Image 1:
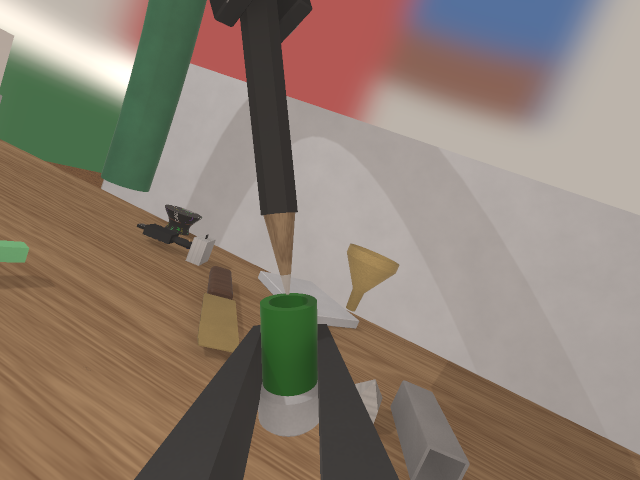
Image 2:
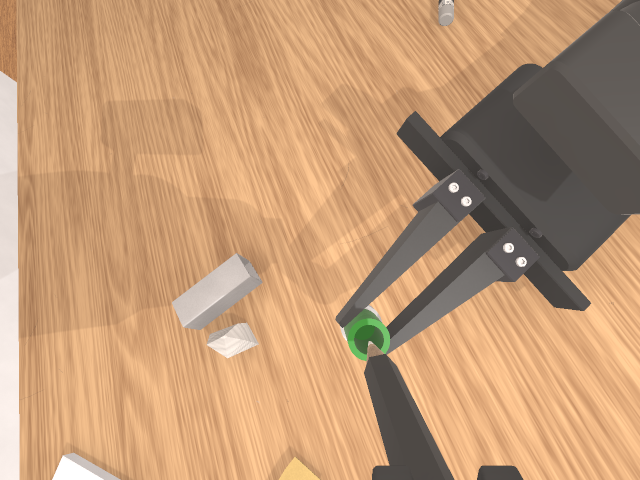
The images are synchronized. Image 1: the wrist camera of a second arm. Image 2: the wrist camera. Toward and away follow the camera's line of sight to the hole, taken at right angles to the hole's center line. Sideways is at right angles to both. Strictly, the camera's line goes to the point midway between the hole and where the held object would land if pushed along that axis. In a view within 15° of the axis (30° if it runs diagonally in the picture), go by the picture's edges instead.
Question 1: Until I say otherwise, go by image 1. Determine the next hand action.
Tilt the held pencil's back end 5 degrees right and 4 degrees to the near side, pivoting on its leading end. Then guide it straight in.

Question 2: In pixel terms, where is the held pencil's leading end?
(287, 294)

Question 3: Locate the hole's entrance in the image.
(288, 301)

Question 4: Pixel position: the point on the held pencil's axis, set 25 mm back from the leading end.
(278, 209)

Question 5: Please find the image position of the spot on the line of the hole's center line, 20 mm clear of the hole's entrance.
(287, 234)

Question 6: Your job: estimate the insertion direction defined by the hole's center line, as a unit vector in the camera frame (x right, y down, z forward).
[0.01, 0.99, 0.12]

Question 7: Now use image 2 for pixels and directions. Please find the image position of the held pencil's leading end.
(369, 342)

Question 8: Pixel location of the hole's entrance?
(369, 339)

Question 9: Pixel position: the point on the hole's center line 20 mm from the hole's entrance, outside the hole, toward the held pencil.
(377, 354)

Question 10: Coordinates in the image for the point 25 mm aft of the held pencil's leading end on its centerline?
(380, 371)

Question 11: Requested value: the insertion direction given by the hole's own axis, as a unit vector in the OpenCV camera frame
[0.00, 0.04, 1.00]

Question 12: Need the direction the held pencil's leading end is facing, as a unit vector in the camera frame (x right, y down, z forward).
[0.00, -0.07, 1.00]

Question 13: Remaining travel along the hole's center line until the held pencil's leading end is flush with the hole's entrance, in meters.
0.0021 m

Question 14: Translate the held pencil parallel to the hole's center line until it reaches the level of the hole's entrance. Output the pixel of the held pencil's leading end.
(369, 340)

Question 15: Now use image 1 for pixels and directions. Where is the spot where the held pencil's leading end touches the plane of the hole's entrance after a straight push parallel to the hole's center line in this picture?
(287, 300)
